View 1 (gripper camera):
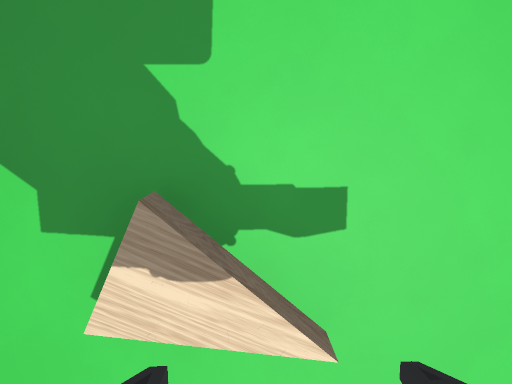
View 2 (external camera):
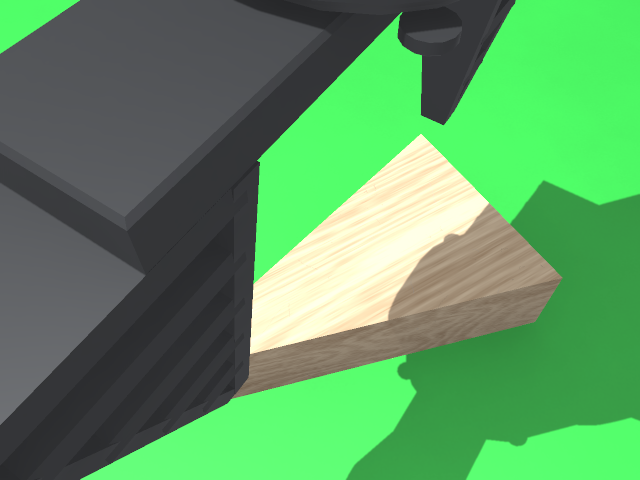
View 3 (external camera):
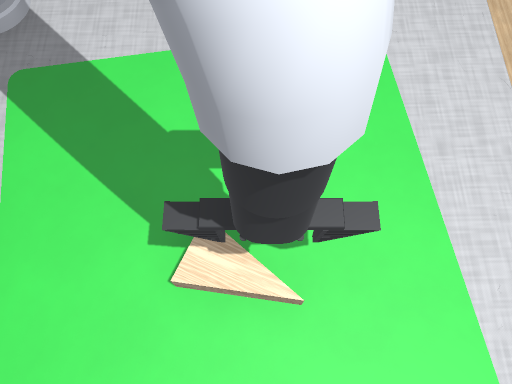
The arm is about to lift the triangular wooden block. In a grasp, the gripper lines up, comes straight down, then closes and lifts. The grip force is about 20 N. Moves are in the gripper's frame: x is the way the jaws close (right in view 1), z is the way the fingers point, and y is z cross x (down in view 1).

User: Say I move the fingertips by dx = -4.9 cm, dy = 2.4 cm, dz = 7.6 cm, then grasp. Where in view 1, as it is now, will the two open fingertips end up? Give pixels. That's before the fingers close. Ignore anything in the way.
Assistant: (102, 320) and (233, 318)

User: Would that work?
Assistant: No

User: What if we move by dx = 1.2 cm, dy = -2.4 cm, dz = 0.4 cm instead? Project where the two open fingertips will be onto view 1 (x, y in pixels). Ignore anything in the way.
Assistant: (212, 285) and (442, 281)

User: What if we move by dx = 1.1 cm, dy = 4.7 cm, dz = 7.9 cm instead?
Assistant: (227, 357) and (351, 354)

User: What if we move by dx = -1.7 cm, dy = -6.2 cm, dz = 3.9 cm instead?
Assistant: (135, 142) and (316, 141)

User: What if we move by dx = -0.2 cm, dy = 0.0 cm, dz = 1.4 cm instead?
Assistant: (171, 345) and (375, 341)

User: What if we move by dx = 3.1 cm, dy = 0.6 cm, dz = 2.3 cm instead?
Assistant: (274, 345) and (459, 341)

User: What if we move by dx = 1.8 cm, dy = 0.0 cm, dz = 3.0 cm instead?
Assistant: (237, 319) and (415, 316)
